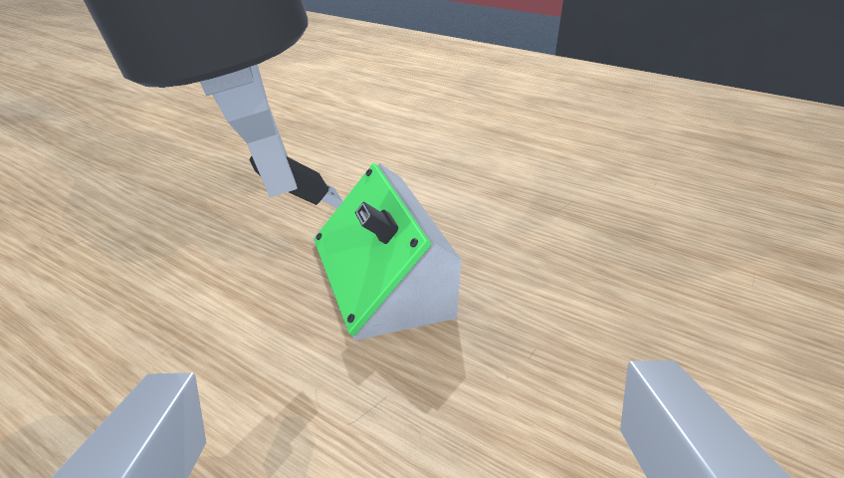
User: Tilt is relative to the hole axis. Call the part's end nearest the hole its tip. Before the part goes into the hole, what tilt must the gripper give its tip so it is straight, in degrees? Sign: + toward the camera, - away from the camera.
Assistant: +13°
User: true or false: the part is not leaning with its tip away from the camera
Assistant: false
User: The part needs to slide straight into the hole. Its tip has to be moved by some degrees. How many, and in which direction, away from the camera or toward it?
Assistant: 13 degrees, toward the camera.
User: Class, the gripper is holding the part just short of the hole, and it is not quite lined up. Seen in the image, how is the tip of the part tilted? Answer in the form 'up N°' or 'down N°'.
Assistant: up 4°
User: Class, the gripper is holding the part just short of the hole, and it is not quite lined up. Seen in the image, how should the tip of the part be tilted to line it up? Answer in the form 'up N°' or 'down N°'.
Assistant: down 4°
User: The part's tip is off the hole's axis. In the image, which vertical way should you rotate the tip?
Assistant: Down
